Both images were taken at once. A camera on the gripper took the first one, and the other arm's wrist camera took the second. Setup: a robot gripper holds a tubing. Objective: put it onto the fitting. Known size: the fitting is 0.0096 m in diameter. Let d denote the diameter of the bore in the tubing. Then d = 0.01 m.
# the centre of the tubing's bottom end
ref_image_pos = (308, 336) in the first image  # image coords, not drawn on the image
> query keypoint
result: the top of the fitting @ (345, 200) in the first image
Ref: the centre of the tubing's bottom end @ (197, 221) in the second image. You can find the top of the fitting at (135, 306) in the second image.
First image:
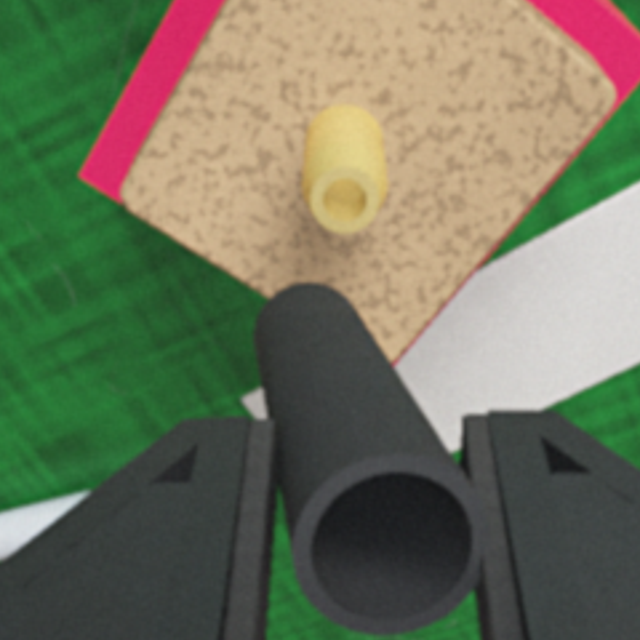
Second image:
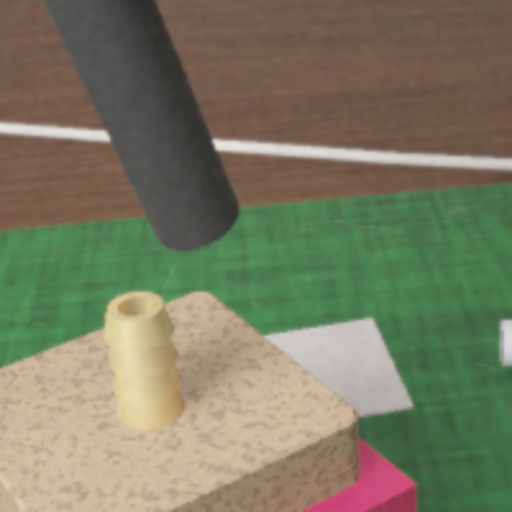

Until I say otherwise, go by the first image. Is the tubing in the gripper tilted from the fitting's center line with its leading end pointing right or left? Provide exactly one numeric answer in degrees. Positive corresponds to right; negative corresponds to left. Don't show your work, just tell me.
-7

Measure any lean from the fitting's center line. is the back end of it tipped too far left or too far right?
right

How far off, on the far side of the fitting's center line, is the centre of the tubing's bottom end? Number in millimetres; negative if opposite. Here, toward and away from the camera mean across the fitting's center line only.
13.1

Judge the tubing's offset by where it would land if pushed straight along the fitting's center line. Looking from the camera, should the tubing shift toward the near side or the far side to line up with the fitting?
Near side

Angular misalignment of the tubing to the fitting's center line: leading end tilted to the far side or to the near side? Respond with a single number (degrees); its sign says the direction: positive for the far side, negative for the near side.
16
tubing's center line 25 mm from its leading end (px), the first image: (334, 403)
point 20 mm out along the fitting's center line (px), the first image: (346, 284)
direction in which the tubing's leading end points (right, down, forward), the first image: [-0.12, -0.40, 0.91]
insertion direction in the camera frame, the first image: [0.00, -0.64, 0.77]
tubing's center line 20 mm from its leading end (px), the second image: (147, 107)
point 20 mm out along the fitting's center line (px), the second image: (113, 171)
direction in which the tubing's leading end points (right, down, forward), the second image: [0.31, 0.71, 0.63]
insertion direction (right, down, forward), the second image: [0.10, 0.87, 0.49]
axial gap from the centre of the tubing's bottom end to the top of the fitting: 6.5 mm
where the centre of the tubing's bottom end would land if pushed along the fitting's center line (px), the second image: (202, 262)
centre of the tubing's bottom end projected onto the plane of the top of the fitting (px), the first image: (309, 309)
